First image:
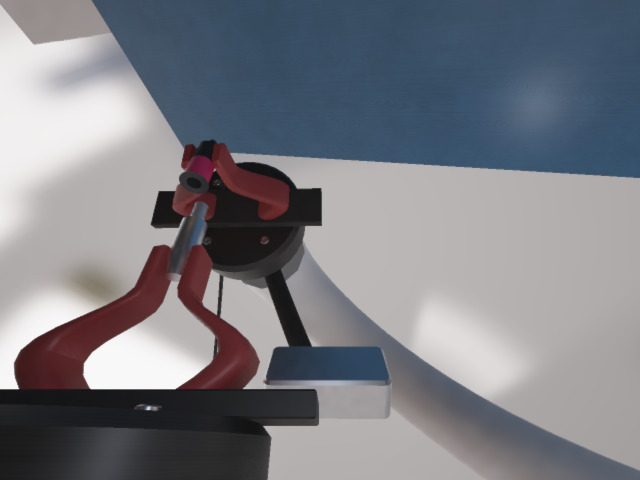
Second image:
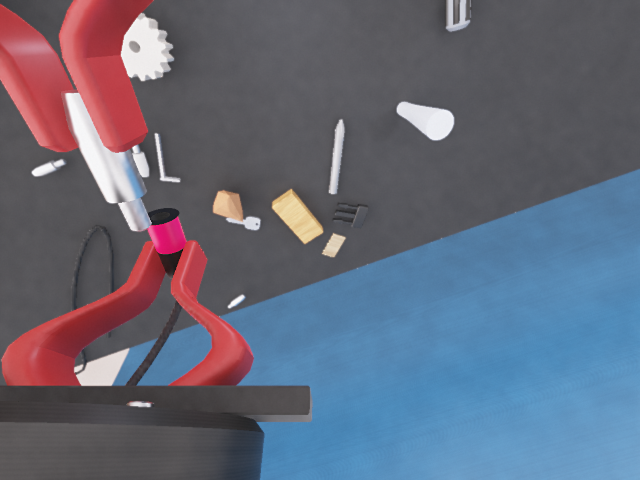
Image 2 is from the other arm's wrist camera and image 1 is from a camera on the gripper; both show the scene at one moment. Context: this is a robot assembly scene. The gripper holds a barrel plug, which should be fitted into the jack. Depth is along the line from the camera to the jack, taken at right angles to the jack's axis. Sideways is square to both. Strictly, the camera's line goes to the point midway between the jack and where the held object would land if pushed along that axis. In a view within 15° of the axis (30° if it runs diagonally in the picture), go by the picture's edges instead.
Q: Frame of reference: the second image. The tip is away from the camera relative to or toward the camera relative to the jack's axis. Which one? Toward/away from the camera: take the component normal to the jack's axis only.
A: toward

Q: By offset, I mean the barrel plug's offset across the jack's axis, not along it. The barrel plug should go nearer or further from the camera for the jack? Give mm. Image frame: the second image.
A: Further, 8.4 mm.

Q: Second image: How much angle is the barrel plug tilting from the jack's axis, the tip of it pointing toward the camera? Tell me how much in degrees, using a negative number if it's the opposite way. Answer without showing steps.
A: -2

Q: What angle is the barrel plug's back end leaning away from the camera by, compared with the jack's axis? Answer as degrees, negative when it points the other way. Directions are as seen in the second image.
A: -2

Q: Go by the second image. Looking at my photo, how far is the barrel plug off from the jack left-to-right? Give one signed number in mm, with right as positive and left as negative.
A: -5.8 mm

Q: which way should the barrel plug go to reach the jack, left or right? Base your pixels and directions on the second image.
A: right

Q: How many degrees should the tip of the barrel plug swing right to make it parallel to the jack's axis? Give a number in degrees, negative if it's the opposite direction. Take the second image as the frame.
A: -1
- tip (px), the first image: (202, 204)
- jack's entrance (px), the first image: (194, 183)
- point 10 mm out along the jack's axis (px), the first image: (186, 199)
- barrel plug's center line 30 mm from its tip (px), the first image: (180, 263)
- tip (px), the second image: (142, 227)
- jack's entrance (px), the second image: (160, 216)
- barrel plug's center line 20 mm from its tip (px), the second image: (111, 162)
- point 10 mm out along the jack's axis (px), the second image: (149, 188)
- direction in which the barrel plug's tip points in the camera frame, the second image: [-0.01, 0.80, 0.60]
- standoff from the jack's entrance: 2.0 mm
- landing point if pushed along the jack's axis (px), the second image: (144, 233)
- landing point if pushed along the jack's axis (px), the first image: (203, 201)
